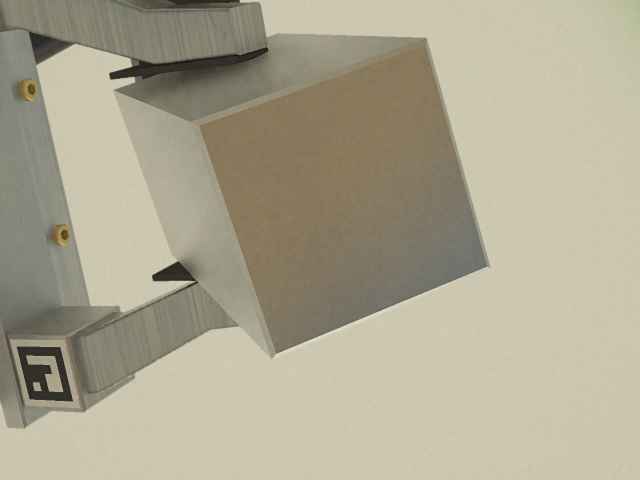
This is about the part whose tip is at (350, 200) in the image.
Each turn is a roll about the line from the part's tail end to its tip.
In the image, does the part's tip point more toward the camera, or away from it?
toward

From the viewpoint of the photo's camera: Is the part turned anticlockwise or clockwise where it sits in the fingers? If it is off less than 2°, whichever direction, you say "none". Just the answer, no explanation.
anticlockwise

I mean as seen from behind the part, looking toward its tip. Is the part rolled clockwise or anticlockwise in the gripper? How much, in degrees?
clockwise, 7.8°

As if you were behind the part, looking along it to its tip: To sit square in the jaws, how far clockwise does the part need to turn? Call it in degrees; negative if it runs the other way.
-7.8
